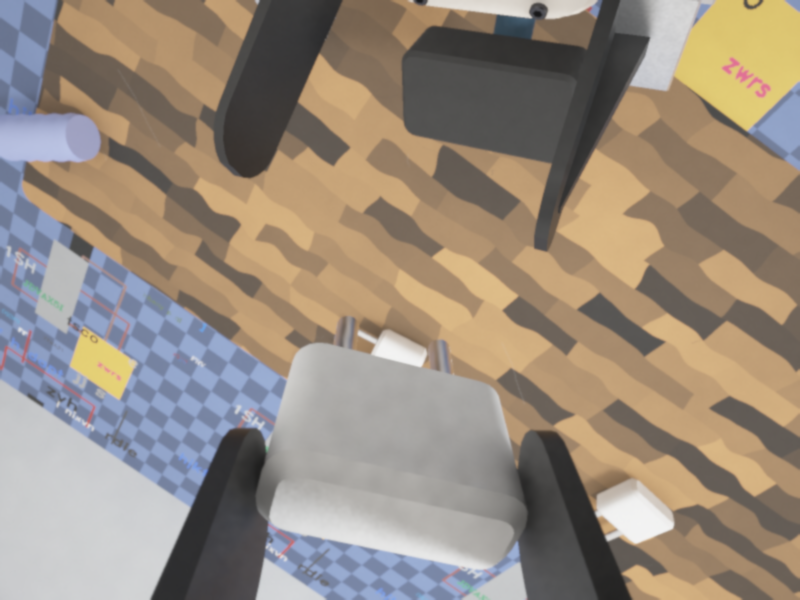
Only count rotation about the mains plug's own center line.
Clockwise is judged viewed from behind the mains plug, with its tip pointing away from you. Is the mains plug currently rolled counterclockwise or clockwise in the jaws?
Clockwise
